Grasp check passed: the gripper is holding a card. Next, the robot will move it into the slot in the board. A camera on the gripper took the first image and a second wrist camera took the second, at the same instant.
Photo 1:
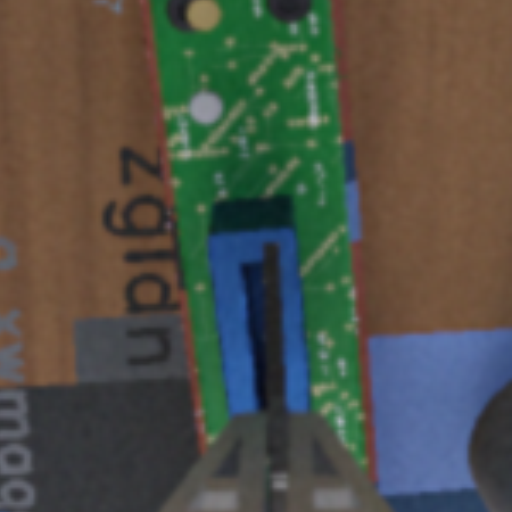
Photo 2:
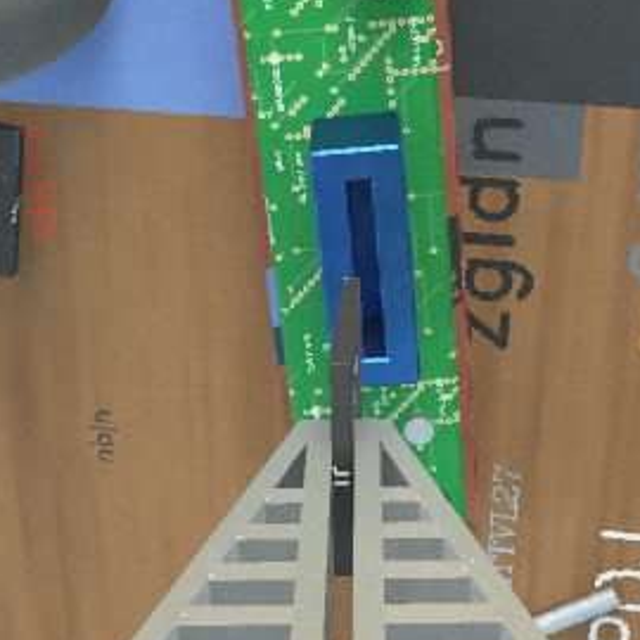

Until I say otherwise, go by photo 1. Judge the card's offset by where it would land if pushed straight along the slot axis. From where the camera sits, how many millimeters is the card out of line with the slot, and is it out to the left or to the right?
1.4 mm, to the right
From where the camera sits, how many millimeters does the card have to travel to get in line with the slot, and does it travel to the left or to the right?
1.4 mm, to the left
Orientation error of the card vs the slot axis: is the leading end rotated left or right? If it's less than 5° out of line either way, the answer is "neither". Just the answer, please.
neither
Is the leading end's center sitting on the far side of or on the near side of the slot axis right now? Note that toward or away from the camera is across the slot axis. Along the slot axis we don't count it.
near side
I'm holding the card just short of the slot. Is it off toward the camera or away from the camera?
It's off toward the camera.
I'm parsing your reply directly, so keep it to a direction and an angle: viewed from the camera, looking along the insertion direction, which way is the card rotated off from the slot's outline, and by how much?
clockwise 4.2°
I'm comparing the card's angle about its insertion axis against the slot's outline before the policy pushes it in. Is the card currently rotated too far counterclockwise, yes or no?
No.
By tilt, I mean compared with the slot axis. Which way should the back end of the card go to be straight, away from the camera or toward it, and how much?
Toward the camera, 8.3 degrees.
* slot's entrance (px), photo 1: (261, 346)
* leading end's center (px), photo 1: (273, 322)
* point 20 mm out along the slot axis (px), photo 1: (258, 417)
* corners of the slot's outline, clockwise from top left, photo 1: (241, 263), (264, 261), (281, 423), (259, 425)
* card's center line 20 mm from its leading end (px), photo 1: (276, 417)
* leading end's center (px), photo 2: (353, 370)
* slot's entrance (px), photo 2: (366, 273)
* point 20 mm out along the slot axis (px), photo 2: (367, 343)
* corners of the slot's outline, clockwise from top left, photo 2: (345, 182), (370, 180), (386, 358), (363, 360)
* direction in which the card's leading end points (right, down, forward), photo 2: [0.04, -0.31, 0.95]
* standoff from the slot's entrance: 10.4 mm
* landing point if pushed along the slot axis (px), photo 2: (353, 333)
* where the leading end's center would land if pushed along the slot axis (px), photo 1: (274, 289)
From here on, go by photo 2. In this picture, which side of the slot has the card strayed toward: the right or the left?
It has strayed toward the left.
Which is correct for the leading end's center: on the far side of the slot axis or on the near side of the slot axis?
far side
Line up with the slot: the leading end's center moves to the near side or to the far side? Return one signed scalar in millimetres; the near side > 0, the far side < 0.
8.5
